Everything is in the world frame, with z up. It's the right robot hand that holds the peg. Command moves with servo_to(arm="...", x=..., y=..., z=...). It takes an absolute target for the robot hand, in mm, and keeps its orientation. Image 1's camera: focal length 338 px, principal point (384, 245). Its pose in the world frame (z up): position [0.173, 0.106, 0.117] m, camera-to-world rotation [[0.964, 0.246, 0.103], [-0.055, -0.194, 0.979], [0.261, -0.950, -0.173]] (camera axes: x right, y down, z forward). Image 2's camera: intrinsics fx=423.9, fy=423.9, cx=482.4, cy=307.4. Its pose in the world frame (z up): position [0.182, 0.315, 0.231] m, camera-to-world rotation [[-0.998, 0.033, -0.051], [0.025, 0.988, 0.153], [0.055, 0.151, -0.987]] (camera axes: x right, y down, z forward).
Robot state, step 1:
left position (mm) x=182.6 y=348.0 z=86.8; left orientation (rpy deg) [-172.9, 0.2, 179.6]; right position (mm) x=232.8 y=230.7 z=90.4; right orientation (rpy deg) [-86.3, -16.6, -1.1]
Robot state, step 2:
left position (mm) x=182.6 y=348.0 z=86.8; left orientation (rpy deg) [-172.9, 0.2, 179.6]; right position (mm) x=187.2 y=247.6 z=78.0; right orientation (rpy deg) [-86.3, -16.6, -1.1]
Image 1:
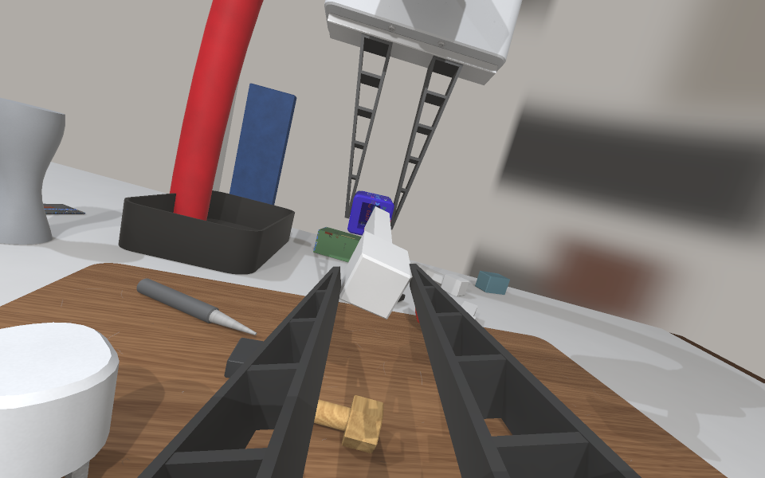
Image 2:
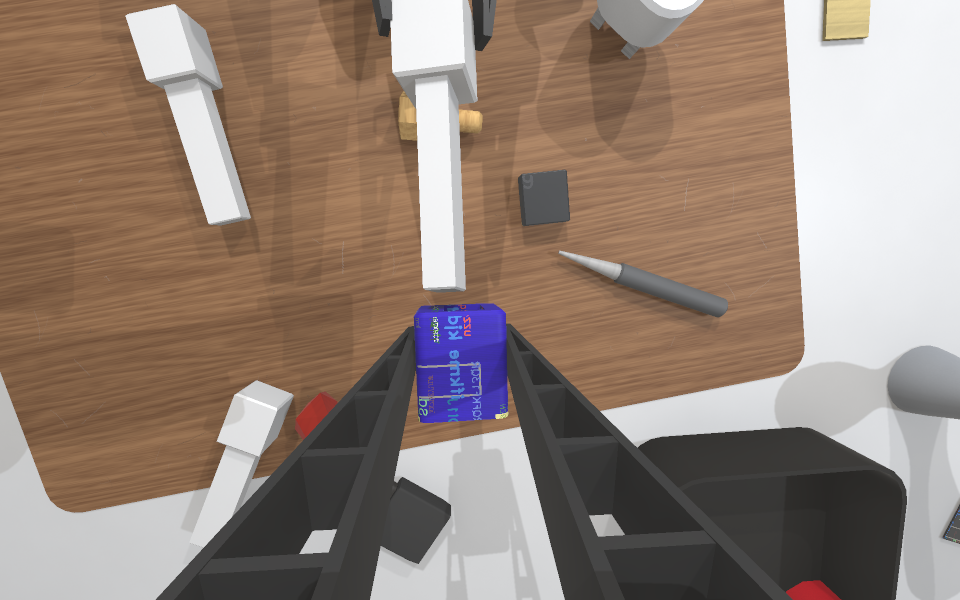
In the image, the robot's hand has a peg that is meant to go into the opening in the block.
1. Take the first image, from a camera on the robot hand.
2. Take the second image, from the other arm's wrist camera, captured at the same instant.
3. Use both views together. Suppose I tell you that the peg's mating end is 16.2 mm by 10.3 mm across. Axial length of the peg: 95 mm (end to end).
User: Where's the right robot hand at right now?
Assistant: x=187.2 y=247.6 z=78.0
